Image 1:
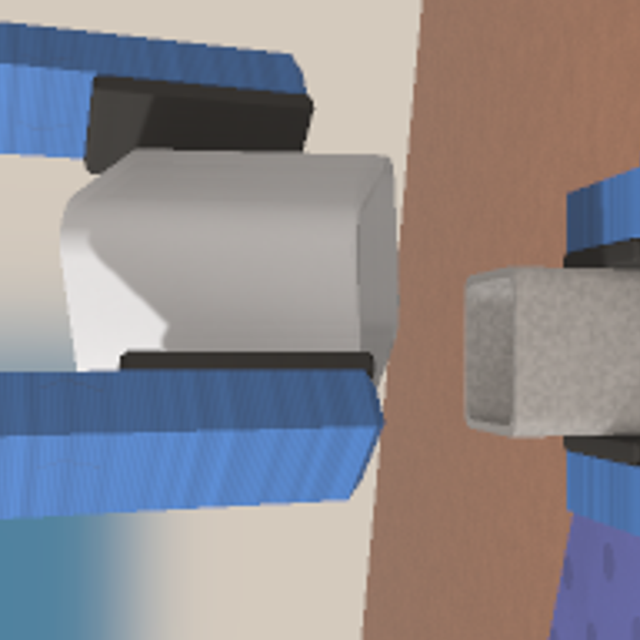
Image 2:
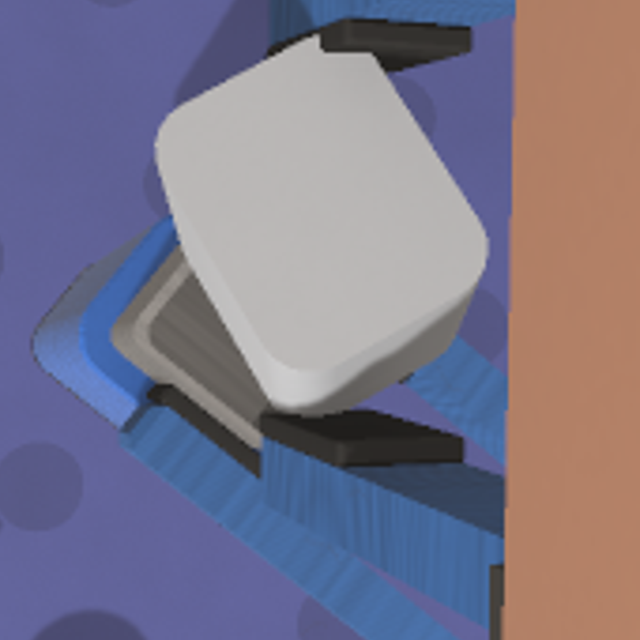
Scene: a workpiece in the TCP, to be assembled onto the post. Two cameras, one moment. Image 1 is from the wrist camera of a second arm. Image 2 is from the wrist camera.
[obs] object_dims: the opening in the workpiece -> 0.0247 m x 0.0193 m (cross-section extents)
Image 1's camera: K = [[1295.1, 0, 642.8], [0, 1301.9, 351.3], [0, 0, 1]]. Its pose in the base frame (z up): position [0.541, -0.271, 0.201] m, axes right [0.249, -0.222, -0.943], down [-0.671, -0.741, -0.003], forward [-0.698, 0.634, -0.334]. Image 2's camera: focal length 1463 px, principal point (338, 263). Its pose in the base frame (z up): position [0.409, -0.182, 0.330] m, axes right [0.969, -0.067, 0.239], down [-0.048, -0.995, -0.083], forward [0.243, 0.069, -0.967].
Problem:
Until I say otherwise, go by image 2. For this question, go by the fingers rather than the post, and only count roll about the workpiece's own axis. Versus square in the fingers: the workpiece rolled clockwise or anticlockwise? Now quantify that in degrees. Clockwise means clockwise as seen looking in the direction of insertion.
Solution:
Anticlockwise, 31 degrees

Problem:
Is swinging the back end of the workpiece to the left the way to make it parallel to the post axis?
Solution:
No

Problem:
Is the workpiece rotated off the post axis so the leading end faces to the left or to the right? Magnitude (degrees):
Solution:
Right, 14 degrees

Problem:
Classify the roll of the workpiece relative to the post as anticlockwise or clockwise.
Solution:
Clockwise

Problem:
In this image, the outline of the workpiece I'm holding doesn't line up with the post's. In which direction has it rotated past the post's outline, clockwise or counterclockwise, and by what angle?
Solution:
Clockwise, 23°.

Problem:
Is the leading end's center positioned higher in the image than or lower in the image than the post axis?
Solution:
Higher

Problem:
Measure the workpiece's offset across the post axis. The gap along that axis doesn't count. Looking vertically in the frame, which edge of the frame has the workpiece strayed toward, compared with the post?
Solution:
The top edge

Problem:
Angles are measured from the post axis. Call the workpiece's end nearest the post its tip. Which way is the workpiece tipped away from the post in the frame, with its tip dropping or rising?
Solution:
dropping

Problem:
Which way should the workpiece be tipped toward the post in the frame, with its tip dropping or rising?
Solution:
rising
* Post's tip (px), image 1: (488, 351)
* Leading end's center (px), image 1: (380, 278)
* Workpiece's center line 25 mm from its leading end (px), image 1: (138, 274)
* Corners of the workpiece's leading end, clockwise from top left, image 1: (393, 146), (400, 328), (364, 428), (353, 215)
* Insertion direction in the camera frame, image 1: [0.93, 0.00, 0.36]
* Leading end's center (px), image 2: (318, 278)
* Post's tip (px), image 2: (252, 338)
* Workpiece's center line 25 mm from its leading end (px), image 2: (320, 204)
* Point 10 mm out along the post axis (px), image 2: (271, 337)
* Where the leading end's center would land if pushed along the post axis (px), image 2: (293, 284)
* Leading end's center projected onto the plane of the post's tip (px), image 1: (488, 281)
